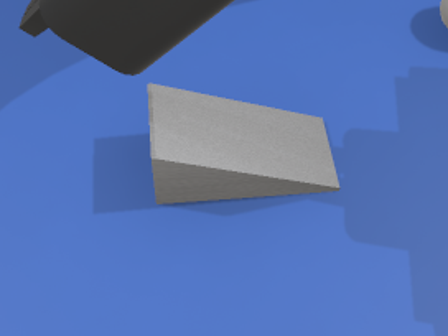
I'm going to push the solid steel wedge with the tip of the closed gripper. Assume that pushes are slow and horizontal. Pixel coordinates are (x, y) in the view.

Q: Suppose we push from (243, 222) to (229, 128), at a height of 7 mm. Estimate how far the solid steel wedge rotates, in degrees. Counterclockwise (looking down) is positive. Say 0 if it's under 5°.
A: 51

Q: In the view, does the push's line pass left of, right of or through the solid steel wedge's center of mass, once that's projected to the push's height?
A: Right of it

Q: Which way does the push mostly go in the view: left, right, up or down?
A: up
